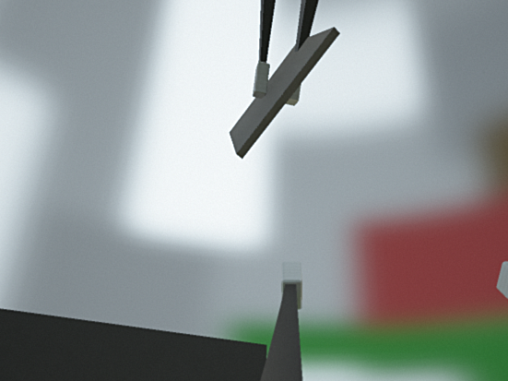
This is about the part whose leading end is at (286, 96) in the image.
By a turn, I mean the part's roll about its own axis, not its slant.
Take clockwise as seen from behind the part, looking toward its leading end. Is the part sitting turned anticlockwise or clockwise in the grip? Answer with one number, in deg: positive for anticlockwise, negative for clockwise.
29
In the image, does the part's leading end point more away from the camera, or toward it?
toward
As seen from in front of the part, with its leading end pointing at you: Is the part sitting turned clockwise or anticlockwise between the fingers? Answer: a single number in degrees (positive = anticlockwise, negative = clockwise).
-29
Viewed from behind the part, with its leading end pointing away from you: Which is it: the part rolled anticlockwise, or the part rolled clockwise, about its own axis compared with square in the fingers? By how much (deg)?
29° anticlockwise
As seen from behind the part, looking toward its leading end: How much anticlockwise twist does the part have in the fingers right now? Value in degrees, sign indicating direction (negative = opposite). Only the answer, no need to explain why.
29
